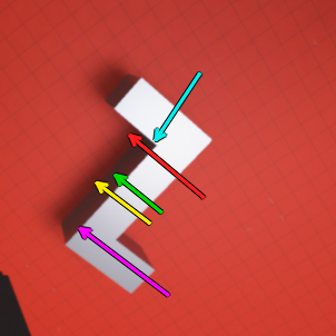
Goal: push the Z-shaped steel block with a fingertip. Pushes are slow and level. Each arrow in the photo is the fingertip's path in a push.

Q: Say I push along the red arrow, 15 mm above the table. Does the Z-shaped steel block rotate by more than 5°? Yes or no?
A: Yes
